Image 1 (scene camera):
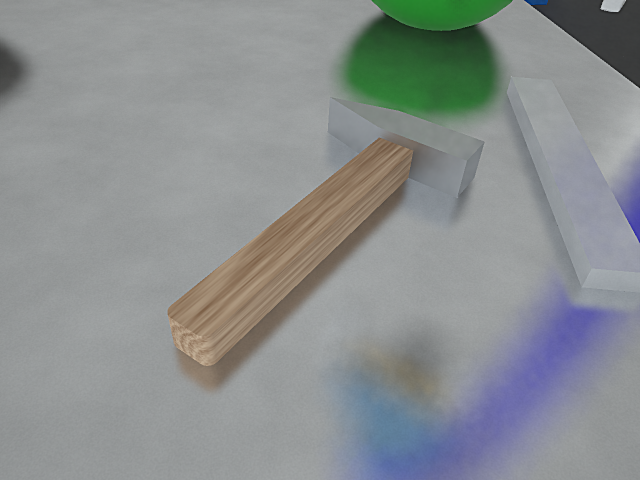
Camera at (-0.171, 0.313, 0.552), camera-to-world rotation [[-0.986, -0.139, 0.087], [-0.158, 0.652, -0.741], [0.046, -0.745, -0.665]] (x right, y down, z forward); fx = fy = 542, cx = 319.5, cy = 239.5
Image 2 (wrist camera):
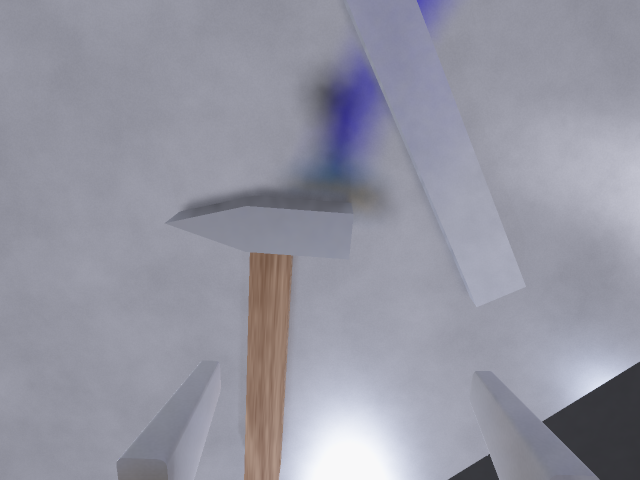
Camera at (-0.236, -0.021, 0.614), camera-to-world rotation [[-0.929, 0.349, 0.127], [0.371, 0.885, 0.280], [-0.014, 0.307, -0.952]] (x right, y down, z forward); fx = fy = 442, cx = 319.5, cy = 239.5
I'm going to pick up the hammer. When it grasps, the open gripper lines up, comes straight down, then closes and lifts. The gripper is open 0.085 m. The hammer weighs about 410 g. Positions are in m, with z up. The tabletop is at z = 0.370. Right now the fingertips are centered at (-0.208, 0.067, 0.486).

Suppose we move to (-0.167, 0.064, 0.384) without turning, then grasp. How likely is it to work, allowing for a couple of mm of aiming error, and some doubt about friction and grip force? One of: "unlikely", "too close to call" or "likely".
likely

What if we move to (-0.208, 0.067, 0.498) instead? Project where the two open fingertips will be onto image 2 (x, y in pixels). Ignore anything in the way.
(211, 398) and (482, 409)

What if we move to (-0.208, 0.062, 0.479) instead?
(219, 355) and (461, 364)

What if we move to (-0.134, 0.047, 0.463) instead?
(43, 359) and (257, 367)

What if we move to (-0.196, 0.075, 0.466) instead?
(212, 372) and (429, 380)

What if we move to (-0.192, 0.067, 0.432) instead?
(215, 316) and (400, 323)

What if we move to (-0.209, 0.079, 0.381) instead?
(273, 282) and (422, 288)

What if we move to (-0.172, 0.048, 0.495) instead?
(87, 382) and (354, 393)

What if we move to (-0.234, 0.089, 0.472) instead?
(316, 381) and (543, 390)
